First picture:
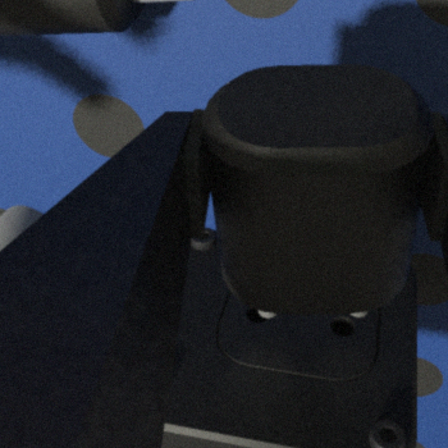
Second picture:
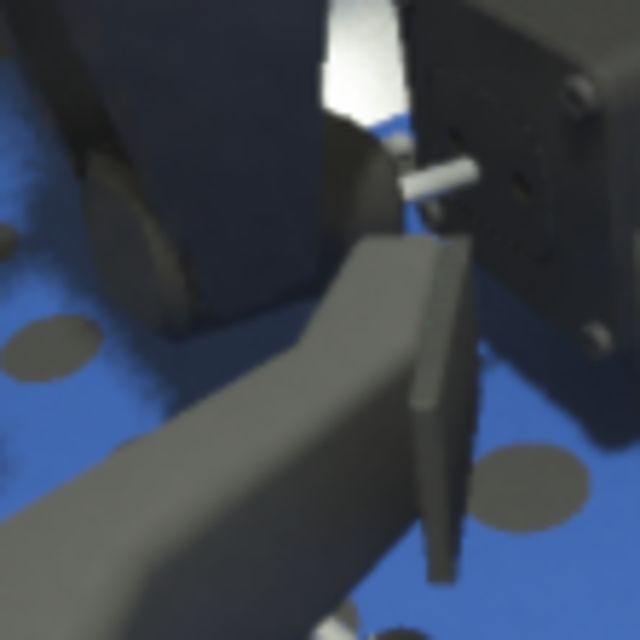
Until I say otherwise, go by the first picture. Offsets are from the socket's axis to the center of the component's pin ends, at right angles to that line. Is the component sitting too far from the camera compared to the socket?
No
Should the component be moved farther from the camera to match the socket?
Yes
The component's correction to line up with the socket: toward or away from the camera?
Away
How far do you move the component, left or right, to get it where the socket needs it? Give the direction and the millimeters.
2.7 mm left
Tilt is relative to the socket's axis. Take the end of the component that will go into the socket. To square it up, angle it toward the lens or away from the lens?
Toward the lens
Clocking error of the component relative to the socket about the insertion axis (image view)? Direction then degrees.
CCW 10 deg
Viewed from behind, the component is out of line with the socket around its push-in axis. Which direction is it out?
Counterclockwise
